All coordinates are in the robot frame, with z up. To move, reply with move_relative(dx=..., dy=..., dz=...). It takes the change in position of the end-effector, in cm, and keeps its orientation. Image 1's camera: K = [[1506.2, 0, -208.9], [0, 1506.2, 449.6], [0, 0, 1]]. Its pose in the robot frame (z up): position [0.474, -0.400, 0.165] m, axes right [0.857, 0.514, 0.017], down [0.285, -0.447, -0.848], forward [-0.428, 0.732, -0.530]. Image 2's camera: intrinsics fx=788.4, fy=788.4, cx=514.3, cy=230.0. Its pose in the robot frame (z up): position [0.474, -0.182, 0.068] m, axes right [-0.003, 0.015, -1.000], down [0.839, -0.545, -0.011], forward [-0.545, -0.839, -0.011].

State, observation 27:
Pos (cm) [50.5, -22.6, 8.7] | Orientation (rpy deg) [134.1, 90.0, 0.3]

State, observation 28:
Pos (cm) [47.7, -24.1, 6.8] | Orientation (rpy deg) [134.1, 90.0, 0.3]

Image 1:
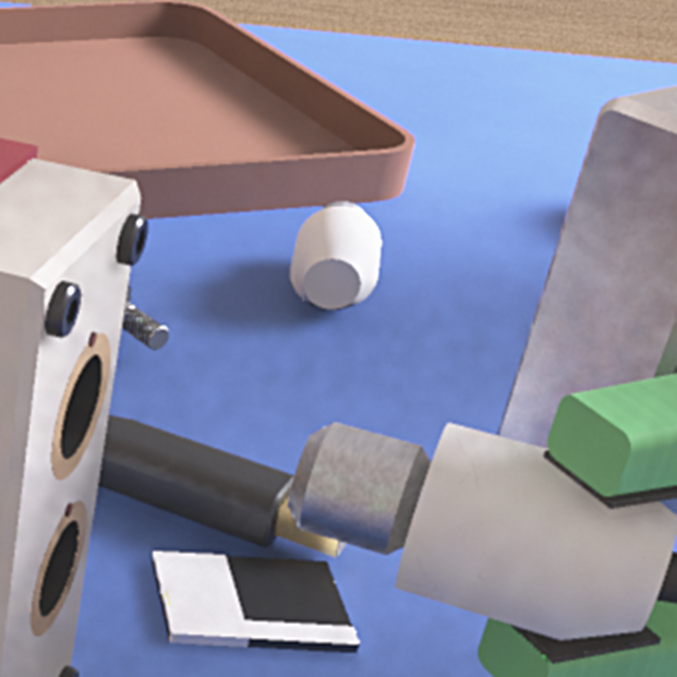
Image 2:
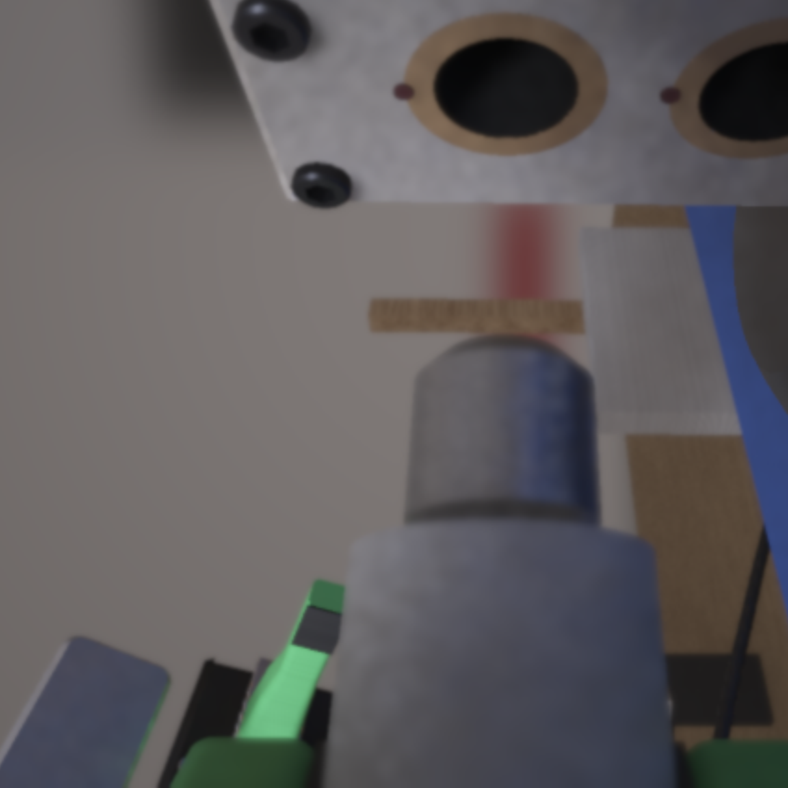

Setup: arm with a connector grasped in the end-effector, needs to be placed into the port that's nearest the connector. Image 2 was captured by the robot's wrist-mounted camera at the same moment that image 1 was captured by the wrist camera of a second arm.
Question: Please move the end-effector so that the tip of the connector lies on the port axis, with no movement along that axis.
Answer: move_relative(dx=0.0, dy=0.0, dz=0.0)
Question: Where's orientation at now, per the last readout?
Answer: [134.1, 90.0, 0.3]
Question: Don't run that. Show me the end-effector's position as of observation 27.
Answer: [50.5, -22.6, 8.7]
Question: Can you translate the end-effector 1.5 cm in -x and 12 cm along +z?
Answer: move_relative(dx=-1.5, dy=0.0, dz=12.0)
